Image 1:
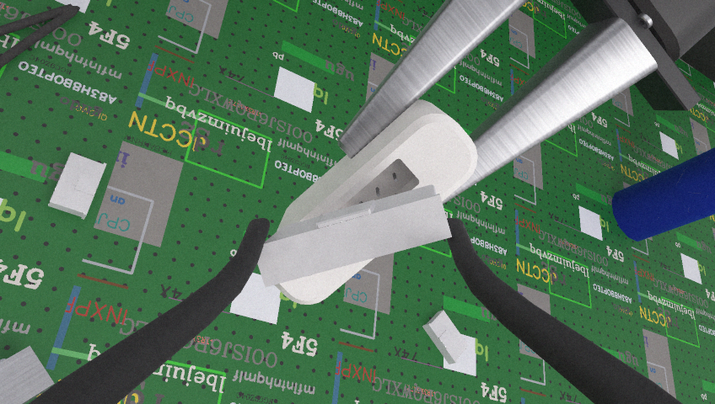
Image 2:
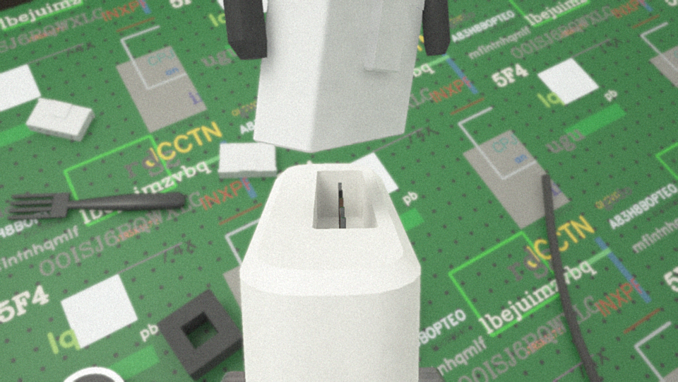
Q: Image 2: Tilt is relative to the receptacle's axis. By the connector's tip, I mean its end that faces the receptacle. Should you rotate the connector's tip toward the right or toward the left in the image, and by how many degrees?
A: Toward the right, 8°

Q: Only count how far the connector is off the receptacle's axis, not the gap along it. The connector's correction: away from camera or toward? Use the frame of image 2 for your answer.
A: Away from the camera.

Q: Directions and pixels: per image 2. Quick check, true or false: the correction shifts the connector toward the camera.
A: False

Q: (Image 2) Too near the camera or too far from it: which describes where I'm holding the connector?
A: Too near the camera.
